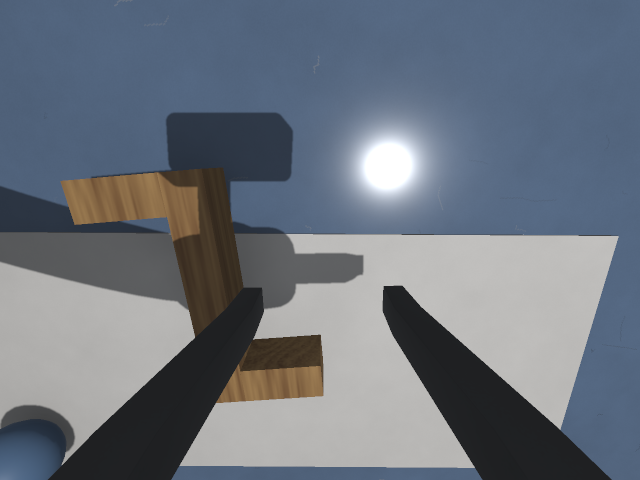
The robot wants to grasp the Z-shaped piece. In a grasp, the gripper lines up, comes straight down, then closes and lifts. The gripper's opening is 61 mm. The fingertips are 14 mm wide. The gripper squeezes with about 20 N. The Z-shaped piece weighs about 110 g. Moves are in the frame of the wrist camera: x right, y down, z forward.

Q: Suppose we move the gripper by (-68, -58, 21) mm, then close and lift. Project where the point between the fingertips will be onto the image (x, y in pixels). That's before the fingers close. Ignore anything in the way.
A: (205, 193)

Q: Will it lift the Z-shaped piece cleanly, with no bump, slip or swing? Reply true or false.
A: false

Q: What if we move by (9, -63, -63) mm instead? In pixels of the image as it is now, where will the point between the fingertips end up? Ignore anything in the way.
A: (356, 127)

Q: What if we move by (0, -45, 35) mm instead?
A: (322, 217)

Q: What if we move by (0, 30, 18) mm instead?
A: (322, 345)

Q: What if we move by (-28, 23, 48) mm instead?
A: (281, 317)

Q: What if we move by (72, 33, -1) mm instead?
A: (465, 365)

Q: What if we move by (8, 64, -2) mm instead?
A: (339, 427)

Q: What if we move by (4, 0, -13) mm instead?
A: (331, 305)

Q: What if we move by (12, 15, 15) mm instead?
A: (343, 319)
